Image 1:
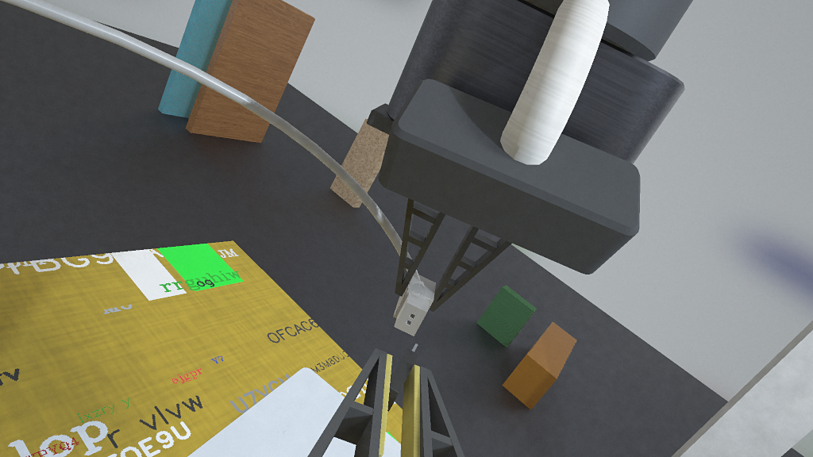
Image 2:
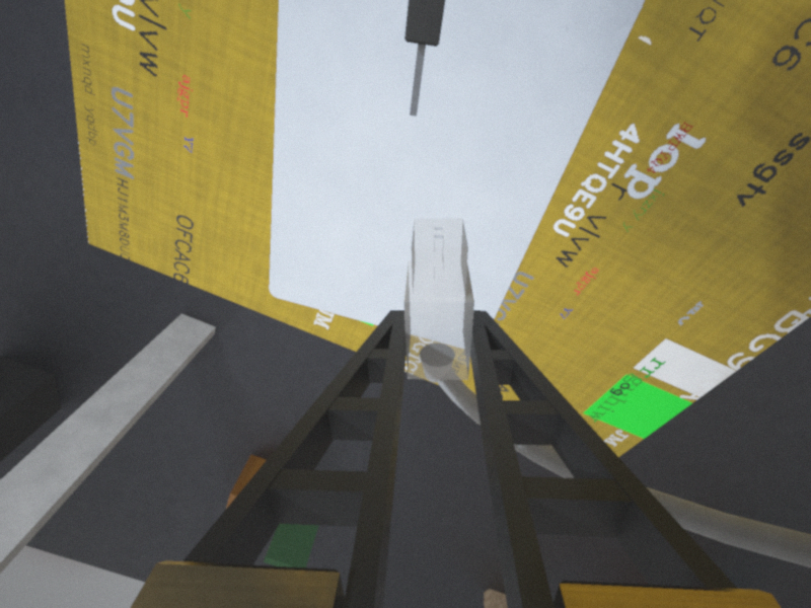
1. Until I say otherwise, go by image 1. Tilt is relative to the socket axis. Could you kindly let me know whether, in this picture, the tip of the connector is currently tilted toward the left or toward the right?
The tip is tilted toward the right.
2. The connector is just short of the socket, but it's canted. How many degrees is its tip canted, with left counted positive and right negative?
-8.7°
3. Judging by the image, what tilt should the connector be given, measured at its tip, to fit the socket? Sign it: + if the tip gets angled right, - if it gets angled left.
-8.7°
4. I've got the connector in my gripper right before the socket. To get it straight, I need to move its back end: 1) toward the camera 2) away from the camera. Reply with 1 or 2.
2
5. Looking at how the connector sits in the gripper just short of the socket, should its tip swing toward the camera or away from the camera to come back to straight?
Its tip should swing 3.4° toward the camera.
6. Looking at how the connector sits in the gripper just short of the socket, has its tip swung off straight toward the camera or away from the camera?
Its tip has swung 3.4° away from the camera.
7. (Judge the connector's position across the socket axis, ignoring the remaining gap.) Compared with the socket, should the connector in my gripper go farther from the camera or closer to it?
It should go closer to the camera.
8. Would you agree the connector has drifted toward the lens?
No
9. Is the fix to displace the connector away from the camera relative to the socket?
No
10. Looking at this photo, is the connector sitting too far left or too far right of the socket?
It's sitting too far right.
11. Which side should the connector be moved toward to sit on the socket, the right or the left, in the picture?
left
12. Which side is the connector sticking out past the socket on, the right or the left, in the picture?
right
